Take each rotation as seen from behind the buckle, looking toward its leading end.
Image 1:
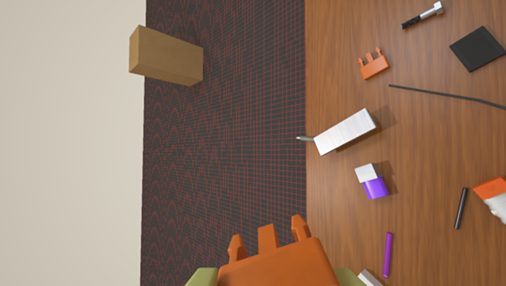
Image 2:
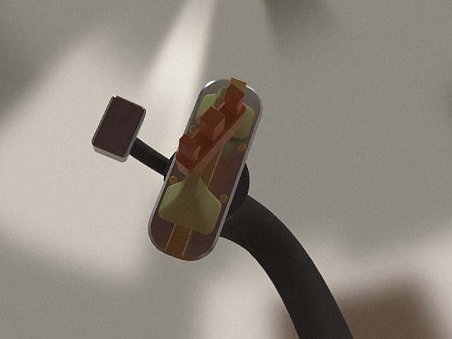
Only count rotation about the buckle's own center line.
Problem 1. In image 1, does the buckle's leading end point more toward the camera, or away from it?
away
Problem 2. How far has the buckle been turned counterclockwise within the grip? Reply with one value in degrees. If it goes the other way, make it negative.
+21
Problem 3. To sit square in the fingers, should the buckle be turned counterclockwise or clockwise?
clockwise
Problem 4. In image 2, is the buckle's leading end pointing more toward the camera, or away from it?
toward
